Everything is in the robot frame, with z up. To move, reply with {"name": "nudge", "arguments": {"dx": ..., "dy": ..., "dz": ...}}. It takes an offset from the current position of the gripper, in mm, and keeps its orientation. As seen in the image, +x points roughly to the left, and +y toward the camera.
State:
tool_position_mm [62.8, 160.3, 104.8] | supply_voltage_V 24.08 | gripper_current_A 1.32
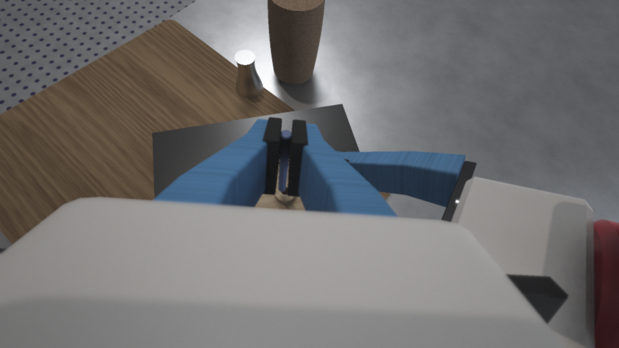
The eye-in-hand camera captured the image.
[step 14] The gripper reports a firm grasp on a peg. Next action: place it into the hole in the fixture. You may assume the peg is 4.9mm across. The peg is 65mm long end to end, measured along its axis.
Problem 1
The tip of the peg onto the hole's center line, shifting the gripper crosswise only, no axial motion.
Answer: {"name": "nudge", "arguments": {"dx": -2.4, "dy": -1.0, "dz": 0.0}}

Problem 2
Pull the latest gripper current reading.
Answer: 1.32 A

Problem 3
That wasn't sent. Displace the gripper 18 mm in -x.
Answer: {"name": "nudge", "arguments": {"dx": -18.0, "dy": 0.0, "dz": 0.0}}
